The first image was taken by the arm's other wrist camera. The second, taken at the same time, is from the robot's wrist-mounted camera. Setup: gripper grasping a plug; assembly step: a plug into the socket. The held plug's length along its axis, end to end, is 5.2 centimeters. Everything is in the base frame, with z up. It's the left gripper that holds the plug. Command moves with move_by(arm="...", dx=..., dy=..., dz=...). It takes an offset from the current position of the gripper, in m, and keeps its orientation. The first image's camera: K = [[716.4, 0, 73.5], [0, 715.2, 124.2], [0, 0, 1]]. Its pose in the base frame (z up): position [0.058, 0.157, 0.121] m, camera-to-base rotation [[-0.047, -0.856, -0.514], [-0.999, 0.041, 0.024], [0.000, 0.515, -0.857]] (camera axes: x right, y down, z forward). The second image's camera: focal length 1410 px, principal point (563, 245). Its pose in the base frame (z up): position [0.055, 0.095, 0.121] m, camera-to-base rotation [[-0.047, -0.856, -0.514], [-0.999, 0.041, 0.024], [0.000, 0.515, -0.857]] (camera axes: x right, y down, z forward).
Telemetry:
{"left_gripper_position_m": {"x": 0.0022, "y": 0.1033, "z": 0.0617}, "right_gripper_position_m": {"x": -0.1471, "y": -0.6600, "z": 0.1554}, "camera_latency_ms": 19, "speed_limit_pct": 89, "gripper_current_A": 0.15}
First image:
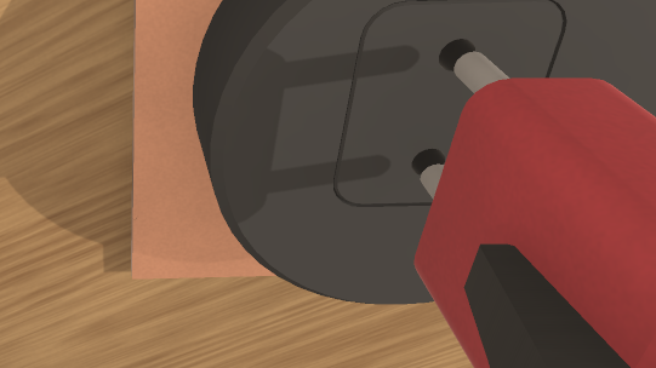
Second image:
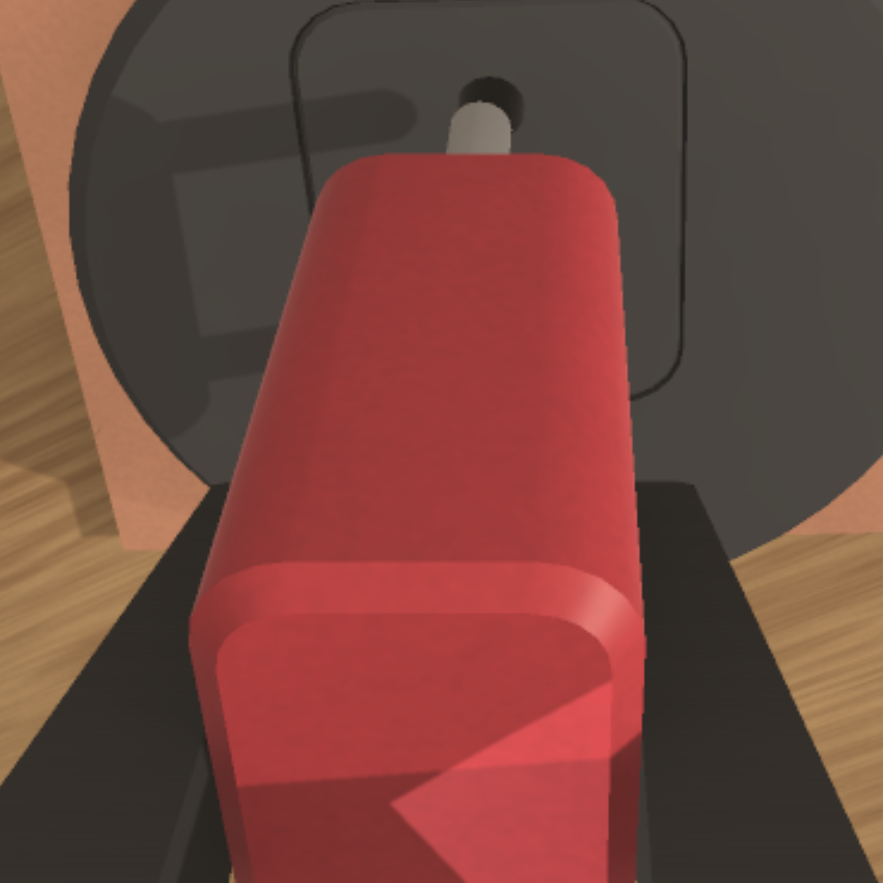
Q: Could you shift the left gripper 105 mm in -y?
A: move_by(arm="left", dx=0.0000, dy=-0.1050, dz=0.0000)
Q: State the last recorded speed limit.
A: 89%
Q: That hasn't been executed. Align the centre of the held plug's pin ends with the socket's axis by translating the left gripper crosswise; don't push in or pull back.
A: move_by(arm="left", dx=-0.0006, dy=-0.0007, dz=0.0000)
